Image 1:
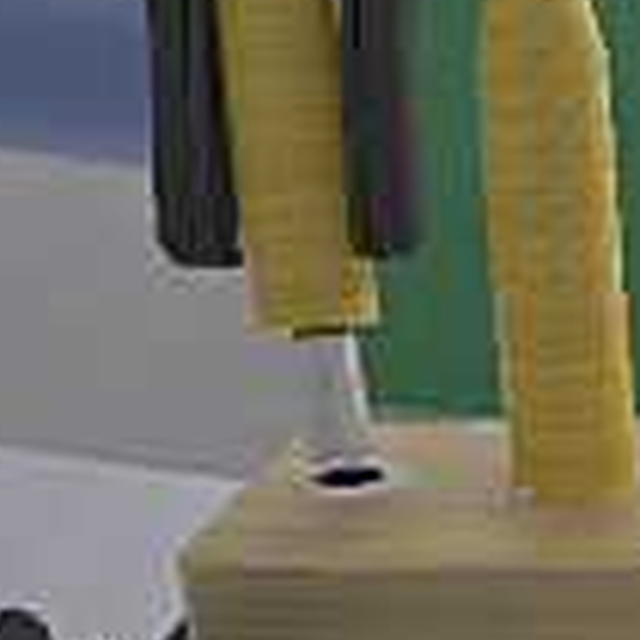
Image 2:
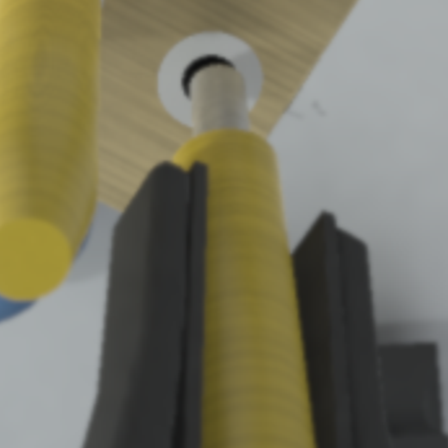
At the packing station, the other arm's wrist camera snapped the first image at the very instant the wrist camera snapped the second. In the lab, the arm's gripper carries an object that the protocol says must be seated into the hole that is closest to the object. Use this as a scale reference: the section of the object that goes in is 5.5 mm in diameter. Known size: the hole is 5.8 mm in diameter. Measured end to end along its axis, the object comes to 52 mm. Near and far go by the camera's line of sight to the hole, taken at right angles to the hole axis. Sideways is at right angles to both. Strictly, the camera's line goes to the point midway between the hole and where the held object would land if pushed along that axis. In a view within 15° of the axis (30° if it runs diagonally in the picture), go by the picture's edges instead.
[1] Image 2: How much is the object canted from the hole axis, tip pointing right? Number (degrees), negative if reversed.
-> +2
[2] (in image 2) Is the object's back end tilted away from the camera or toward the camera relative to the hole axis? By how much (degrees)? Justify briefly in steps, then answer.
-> If it were straight, the object would be seen about 30° from end-on
It's seen about 45° from end-on
Its back end leans 45 - 30 = 15° away from the camera, so its tip points toward the camera
Final answer: 15 deg away
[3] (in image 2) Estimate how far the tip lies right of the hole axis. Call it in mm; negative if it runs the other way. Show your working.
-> Tip at (217, 80), hole at (210, 80)
Gap along the axis ≈ 1.6 mm
Pushed straight in, it lands at (216, 71)
Its miss has a component of 7.2 px right
Scale that way ≈ 9.96 px/mm
Offset = 7.2 / 9.96 = 0.7 mm
Final answer: +0.7
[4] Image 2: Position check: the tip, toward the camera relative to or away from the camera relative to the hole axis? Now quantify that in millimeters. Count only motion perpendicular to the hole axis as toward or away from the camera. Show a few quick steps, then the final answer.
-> Image 2: tip at (217, 80), hole at (210, 80)
Image 1: tip at (343, 462), hole at (349, 477)
Let g be the gap along the axis, d the offset away from image 2's camera, and s the offset to the right in image 2
s ≈ 0.7 mm
In image 2 it looks 0.0 mm out along the axis: 0.5 g + 0.87 d = 0.0
In image 1 it looks 1.2 mm out along the axis: 0.96 g + 0.28 d - 0.11 s = 1.2
Solving: g = 1.6 mm, d = -0.9 mm
Final answer: 0.9 mm toward
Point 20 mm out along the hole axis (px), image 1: (323, 236)
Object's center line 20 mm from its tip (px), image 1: (302, 218)
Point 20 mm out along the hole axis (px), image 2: (224, 200)
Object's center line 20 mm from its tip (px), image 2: (231, 251)
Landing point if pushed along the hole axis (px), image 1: (345, 481)
